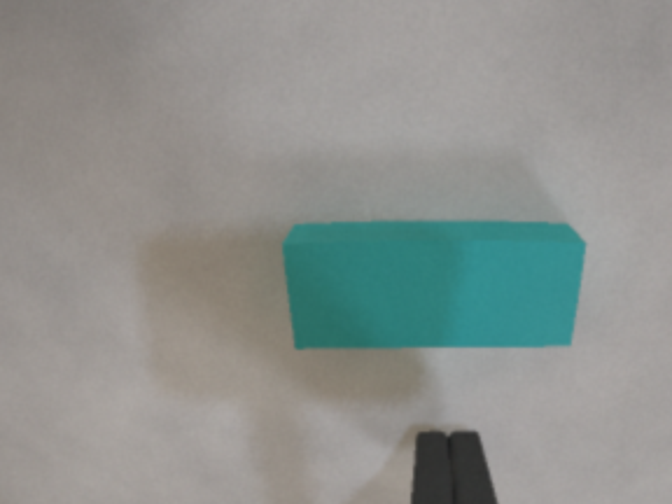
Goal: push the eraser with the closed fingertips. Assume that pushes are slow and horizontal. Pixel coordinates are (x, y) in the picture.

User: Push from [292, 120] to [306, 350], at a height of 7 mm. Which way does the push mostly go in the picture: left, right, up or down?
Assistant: down

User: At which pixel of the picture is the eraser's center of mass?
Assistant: [434, 283]

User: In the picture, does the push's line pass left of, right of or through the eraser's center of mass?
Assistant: Left of it

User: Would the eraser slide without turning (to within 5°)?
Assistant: No.
